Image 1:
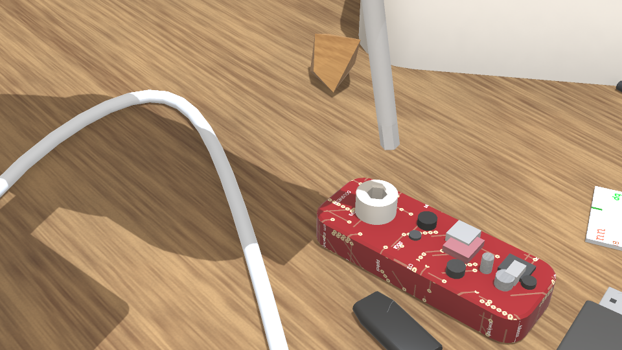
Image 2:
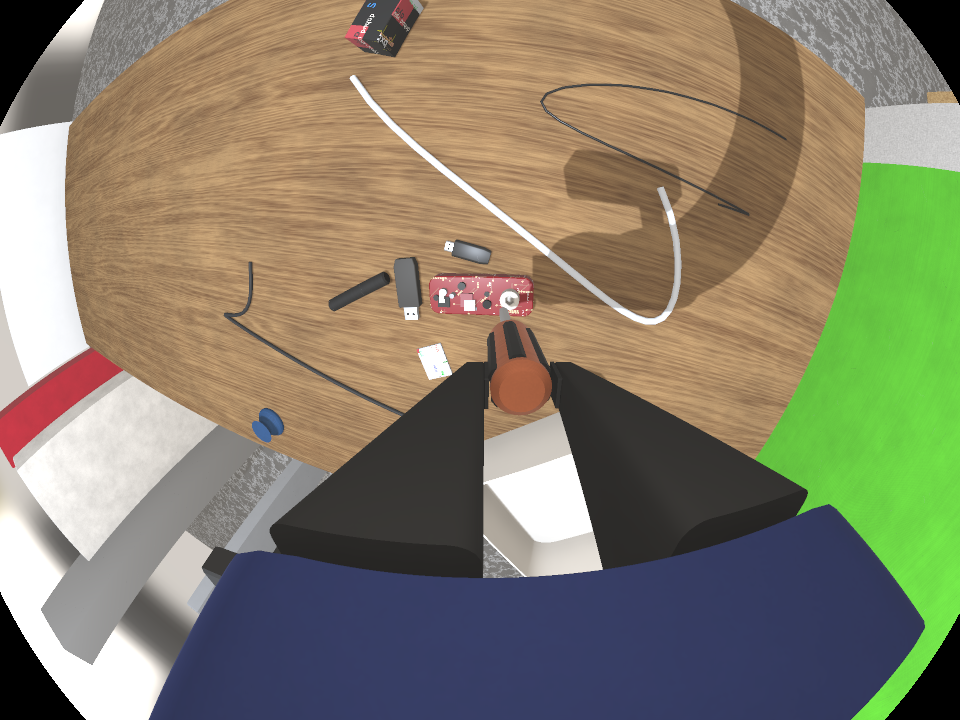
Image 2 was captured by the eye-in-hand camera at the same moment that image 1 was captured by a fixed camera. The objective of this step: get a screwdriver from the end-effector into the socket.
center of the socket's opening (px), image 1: (377, 192)
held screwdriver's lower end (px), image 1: (390, 145)
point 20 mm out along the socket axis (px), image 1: (380, 145)
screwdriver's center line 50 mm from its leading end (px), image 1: (373, 8)
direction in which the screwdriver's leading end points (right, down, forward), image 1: [0.16, 0.79, 0.60]
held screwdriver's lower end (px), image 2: (503, 311)
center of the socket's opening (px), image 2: (509, 300)
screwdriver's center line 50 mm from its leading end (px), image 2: (508, 330)
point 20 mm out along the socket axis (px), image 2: (507, 308)
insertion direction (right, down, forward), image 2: [0.14, -0.43, 0.89]
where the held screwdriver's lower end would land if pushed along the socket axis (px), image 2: (505, 302)
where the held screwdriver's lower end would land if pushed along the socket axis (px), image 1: (386, 192)
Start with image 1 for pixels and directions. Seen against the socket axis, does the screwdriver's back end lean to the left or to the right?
left
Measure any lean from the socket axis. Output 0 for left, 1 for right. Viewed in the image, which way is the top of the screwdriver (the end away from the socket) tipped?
0
